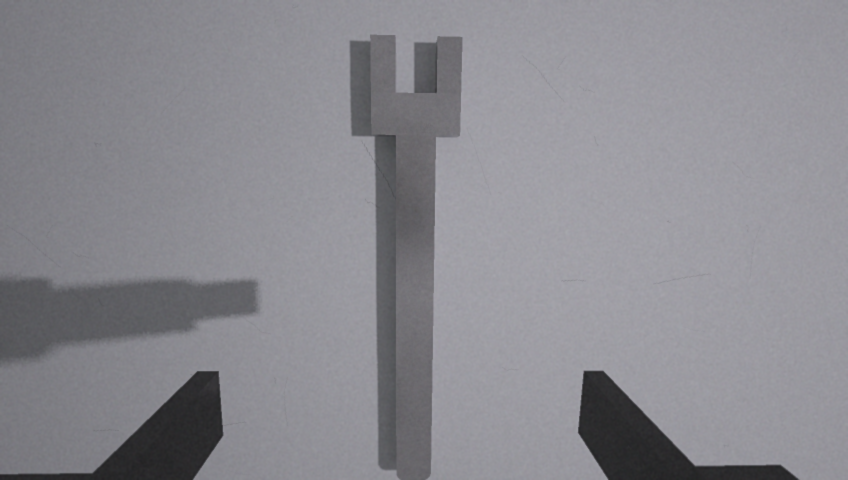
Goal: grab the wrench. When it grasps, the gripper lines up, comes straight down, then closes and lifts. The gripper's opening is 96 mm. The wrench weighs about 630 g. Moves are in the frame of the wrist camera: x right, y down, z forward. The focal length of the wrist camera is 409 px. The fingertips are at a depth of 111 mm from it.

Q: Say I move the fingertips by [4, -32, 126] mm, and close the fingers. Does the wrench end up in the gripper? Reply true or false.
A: true

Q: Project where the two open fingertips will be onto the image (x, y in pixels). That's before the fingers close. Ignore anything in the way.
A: [338, 258] and [504, 260]

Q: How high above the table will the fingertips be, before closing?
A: 6 mm

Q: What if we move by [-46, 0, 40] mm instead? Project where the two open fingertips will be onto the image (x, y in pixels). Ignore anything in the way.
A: [151, 357] and [415, 357]

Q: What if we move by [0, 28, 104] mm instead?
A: [321, 374] and [504, 374]
